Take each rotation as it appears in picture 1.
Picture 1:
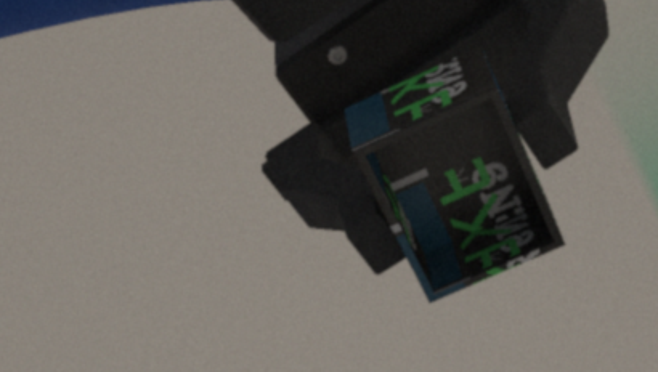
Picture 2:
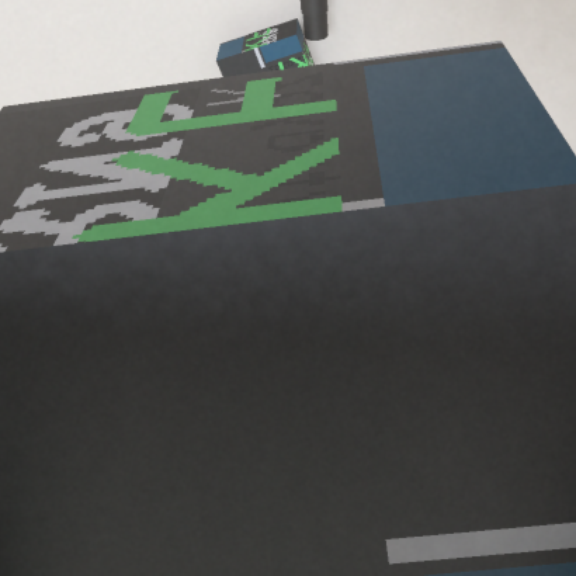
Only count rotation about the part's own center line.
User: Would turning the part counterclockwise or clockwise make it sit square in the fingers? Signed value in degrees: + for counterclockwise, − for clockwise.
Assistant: 10
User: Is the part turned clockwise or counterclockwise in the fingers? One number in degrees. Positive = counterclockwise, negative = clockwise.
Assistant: -10
